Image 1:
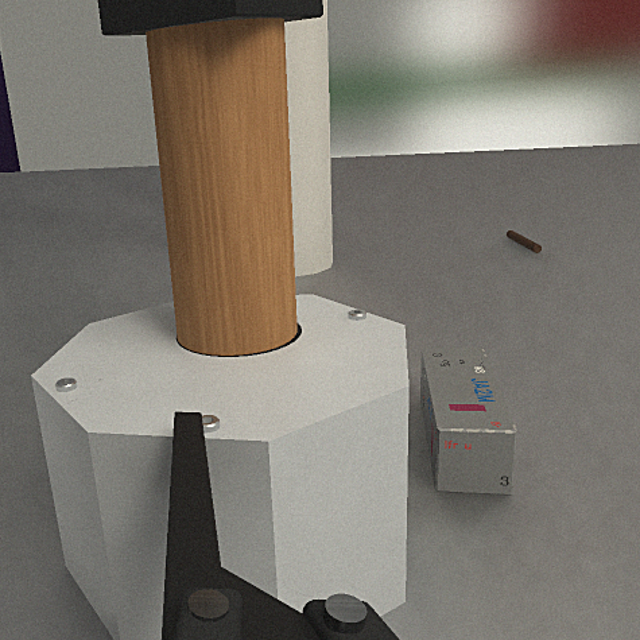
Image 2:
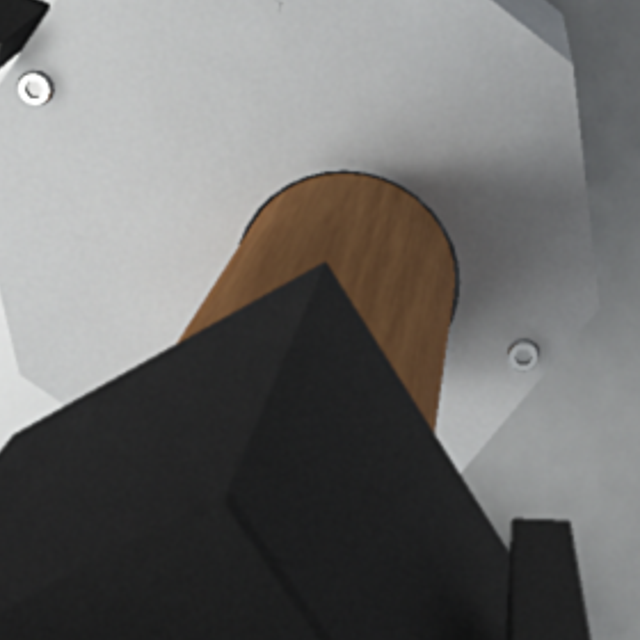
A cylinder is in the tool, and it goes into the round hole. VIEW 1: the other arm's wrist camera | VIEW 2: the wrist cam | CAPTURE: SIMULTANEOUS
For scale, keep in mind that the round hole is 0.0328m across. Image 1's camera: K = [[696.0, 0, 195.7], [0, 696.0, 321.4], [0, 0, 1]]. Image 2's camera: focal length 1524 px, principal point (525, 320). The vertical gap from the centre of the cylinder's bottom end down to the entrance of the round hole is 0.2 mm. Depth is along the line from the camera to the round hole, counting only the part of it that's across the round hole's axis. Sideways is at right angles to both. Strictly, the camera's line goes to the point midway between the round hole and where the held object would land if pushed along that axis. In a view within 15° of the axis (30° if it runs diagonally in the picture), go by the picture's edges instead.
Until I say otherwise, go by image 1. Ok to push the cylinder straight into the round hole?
Yes. It's lined up and straight, so push it straight in.
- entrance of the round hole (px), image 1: (238, 332)
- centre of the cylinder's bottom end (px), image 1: (236, 332)
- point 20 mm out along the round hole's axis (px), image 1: (233, 258)
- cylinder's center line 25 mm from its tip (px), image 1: (230, 238)
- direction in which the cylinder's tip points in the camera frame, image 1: [0.09, 0.94, 0.33]
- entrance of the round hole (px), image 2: (347, 280)
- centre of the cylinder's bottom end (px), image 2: (347, 278)
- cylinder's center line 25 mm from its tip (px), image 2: (326, 334)
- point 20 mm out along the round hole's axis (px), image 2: (331, 325)
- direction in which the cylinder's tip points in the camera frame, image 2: [0.00, -0.32, 0.95]
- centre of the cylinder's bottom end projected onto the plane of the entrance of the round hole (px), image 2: (347, 278)
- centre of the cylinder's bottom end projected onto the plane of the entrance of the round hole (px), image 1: (236, 332)
